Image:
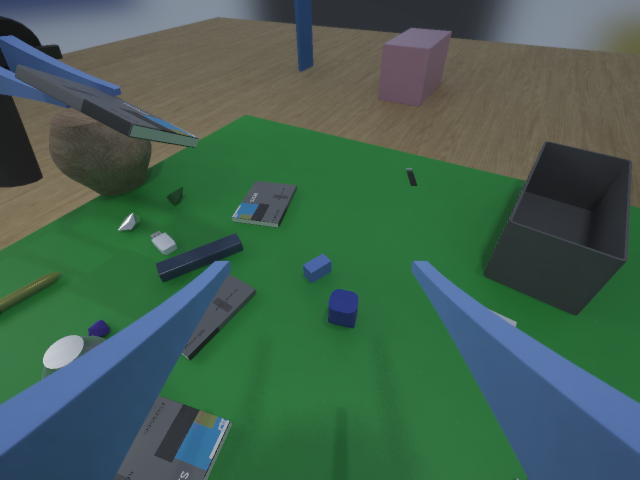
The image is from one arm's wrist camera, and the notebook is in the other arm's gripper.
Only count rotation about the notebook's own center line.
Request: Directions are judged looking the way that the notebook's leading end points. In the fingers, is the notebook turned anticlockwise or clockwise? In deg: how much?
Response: Anticlockwise, 27°
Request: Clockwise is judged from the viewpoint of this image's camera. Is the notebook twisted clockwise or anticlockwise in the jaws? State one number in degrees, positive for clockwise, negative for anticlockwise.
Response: 27
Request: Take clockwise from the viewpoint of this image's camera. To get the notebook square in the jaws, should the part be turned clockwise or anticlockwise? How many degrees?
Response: Anticlockwise, 27°
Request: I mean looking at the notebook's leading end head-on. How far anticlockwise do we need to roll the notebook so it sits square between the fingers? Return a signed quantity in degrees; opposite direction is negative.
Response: 27
